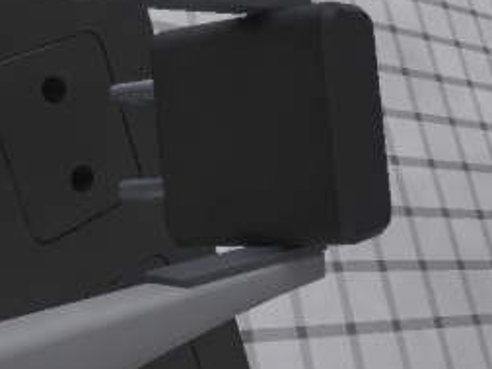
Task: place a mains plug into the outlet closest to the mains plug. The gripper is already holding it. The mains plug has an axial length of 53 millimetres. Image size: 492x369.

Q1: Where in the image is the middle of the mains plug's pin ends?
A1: [119, 143]

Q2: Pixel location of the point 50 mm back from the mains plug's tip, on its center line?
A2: [345, 121]

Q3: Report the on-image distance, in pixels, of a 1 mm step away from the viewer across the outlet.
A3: 4.2

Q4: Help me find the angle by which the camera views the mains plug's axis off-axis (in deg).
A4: 48°

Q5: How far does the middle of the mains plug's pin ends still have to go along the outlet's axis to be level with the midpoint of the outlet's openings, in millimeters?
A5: 9 mm

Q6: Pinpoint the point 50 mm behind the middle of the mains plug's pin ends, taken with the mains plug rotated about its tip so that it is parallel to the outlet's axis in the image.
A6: [319, 141]

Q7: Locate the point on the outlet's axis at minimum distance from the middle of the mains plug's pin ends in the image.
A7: [96, 134]

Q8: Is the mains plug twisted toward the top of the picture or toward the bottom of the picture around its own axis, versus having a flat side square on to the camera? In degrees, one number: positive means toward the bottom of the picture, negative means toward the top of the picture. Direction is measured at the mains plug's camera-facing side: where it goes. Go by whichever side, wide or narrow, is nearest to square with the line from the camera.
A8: 0

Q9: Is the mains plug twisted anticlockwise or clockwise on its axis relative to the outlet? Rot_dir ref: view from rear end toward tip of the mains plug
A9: clockwise

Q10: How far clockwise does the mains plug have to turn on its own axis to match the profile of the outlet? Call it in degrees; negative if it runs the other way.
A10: -17

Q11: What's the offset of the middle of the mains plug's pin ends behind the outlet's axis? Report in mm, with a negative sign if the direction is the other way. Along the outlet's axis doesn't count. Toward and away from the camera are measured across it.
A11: 6

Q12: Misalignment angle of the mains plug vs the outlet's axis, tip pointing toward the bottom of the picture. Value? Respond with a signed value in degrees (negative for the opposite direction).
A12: 4

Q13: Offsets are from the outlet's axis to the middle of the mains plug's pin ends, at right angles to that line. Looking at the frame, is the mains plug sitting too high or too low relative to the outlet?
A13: Too low

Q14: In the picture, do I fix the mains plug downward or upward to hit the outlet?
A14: Fix it upward in the picture.

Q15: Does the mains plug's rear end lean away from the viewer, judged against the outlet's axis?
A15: yes

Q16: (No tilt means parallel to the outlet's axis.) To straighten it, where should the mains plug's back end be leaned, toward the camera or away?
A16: It should be leaned toward the camera.

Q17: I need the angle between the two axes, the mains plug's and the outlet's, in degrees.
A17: 10°
